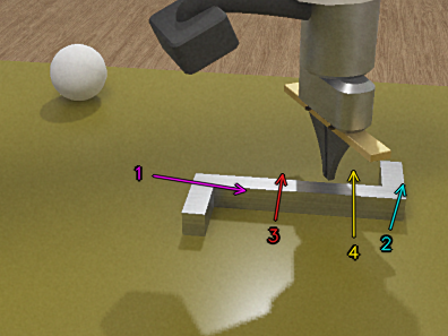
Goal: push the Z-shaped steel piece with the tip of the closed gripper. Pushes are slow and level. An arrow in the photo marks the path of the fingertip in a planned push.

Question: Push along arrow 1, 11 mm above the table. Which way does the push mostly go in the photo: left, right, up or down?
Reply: right

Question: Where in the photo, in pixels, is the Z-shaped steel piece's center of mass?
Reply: (297, 196)

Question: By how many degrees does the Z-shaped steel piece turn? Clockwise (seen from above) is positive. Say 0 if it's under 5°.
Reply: 0
